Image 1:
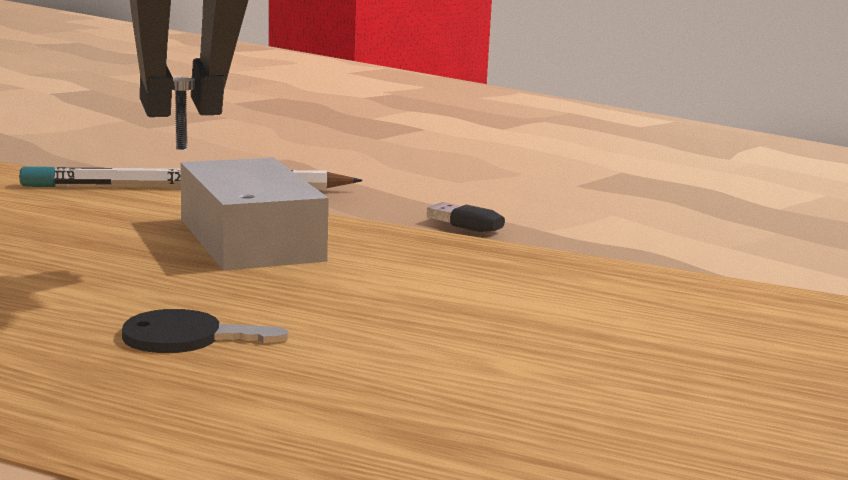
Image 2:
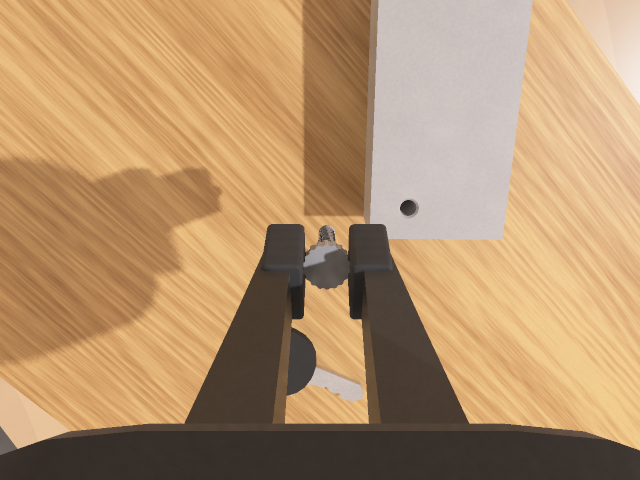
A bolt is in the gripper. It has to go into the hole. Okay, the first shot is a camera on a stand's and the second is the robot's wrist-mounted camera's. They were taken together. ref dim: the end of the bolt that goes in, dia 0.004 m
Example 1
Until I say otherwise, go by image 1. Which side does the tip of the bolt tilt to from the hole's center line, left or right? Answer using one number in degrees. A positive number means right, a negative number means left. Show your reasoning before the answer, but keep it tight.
Tip at (181, 149)
20 mm back along its center line: (180, 89)
If it were straight, that would be at (180, 89)
The difference has a component of 0.0 px left
At about 3.11 px/mm, that's 0.0 / 3.11 = 0.0 mm
Its tail end leans asin(0.0 / 20) = 0° that way
Final answer: 0

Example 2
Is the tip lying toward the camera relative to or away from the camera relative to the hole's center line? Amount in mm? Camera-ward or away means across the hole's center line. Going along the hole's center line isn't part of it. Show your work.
Image 1: tip at (181, 149), hole at (246, 196)
Image 2: tip at (326, 232), hole at (408, 208)
Let g be the gap along the axis, d the offset away from image 1's camera, and s the offset to the right in image 1
s ≈ -21.6 mm
In image 1 it looks 15.7 mm out along the axis: 0.97 g + 0.25 d + 0.01 s = 15.7
In image 2 it looks -19.7 mm across the axis (right is positive): 0.73 d + 0.68 s = -19.7
Solving: g = 18.2 mm, d = -6.9 mm
Final answer: 6.9 mm toward
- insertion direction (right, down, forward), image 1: [-0.05, 0.96, 0.29]
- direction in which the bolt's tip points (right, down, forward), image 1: [-0.05, 0.96, 0.29]
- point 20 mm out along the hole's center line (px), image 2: (421, 229)
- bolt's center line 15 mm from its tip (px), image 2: (326, 253)
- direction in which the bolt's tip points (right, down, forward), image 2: [0.00, -0.32, 0.95]
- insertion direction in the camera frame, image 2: [0.00, -0.32, 0.95]
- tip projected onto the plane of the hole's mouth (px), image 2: (326, 212)
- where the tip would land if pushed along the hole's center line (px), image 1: (182, 201)
